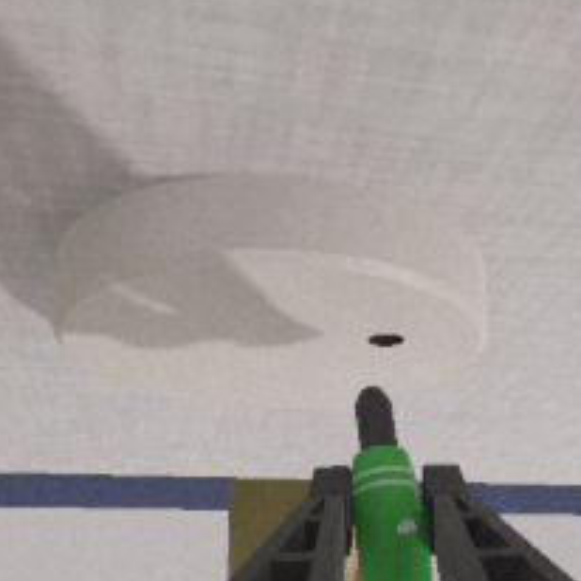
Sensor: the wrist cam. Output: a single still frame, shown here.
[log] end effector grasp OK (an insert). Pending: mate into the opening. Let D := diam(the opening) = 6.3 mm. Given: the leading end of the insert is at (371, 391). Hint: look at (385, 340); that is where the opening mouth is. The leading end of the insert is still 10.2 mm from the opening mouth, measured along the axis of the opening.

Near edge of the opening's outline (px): (385, 333)
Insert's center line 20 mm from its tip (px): (387, 507)
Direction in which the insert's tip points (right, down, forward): [-0.13, -0.89, 0.44]
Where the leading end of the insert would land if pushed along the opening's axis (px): (369, 332)
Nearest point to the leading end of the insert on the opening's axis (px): (387, 398)
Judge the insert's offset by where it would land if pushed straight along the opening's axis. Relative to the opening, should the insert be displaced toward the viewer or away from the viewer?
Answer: Away from the viewer
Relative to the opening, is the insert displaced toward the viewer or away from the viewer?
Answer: Toward the viewer
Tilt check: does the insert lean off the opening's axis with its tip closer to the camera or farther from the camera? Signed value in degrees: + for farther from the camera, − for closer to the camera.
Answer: 10.5
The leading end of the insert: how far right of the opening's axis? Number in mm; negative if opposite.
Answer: -3
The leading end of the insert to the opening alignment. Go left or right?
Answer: Right
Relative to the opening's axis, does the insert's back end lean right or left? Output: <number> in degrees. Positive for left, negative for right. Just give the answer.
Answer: -6.2
